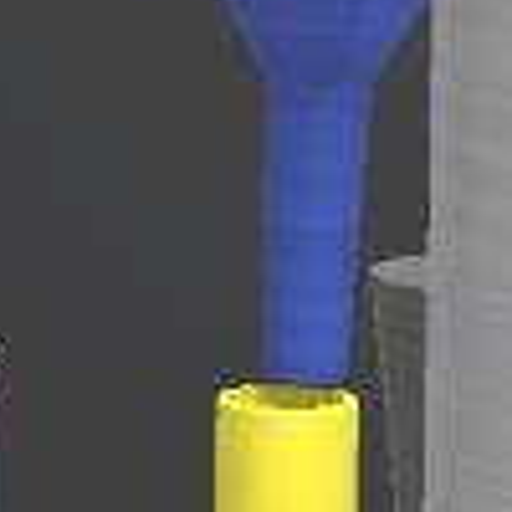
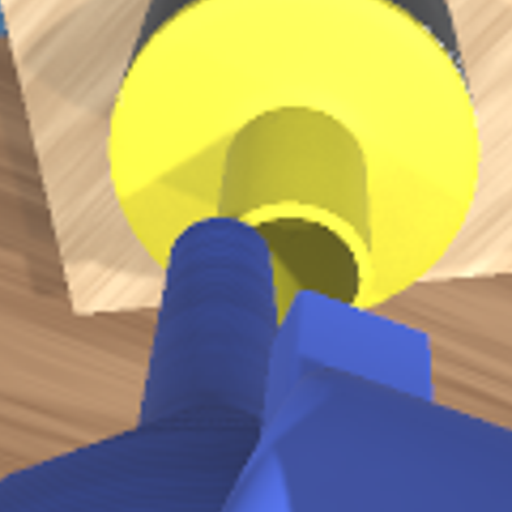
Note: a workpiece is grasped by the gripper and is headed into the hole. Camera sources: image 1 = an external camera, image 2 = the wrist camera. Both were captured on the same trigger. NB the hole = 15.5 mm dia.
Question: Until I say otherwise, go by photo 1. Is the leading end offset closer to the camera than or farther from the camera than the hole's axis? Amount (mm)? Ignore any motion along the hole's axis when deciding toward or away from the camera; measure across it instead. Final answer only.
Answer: Farther, 8.0 mm

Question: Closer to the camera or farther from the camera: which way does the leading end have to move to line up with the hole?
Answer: Closer

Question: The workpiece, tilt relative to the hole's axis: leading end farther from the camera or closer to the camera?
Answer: Farther

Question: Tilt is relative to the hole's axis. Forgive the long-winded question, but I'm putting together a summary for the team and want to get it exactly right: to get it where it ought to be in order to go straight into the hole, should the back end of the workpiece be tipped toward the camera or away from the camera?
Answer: Away

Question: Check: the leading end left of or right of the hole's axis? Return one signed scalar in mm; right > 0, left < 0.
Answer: +2.1

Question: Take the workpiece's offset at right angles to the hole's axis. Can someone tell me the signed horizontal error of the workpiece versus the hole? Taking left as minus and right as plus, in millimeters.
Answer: +2.1 mm
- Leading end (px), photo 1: (304, 372)
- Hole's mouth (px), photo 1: (287, 398)
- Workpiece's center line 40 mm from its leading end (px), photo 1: (319, 74)
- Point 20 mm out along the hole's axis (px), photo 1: (291, 247)
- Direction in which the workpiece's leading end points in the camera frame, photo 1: [-0.04, 0.98, 0.19]
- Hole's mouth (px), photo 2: (290, 278)
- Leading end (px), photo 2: (220, 262)
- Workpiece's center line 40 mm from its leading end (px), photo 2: (212, 478)
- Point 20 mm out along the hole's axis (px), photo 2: (286, 375)
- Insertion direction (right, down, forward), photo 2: [-0.06, -0.50, 0.86]
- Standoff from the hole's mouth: 2.0 mm
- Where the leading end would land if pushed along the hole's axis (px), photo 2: (221, 254)
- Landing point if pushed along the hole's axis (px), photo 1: (303, 387)
